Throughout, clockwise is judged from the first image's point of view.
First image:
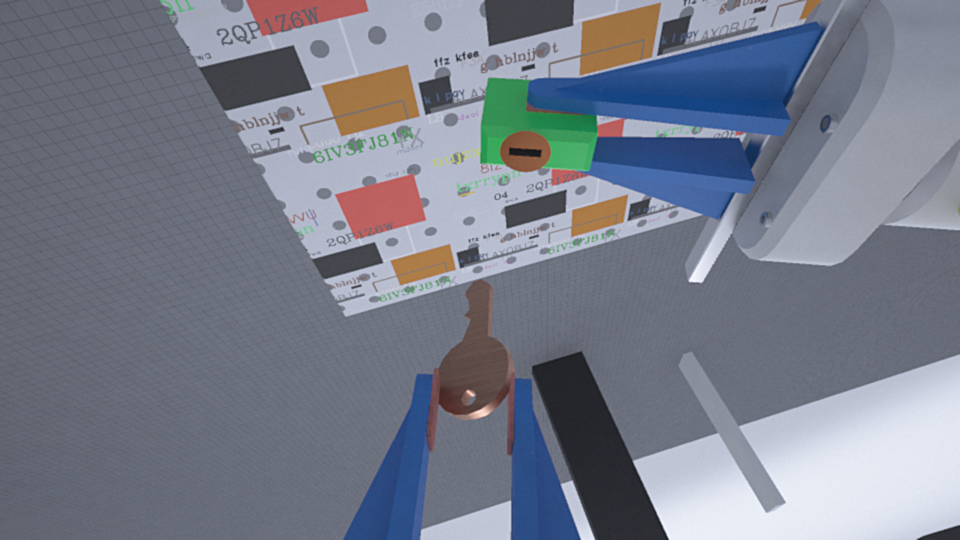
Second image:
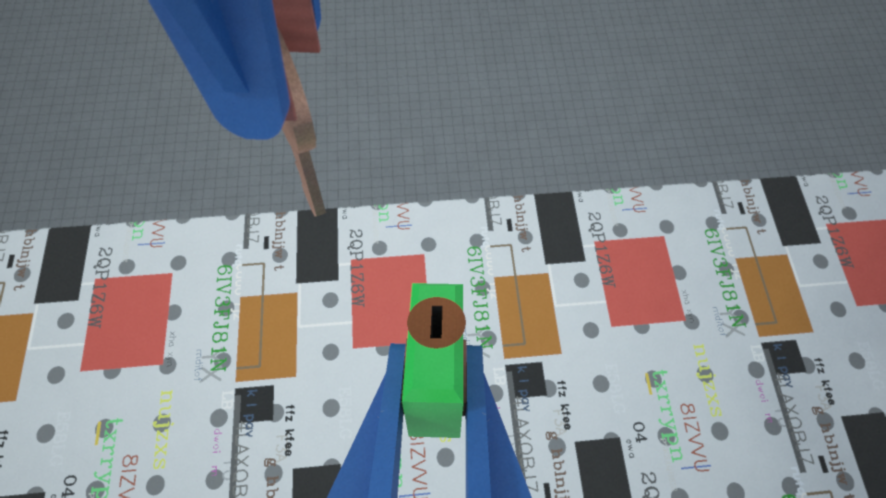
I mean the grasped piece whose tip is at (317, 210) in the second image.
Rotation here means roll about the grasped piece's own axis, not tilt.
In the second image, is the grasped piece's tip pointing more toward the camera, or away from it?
Away
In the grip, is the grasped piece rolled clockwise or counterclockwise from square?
Counterclockwise
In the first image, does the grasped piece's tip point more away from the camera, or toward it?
Away
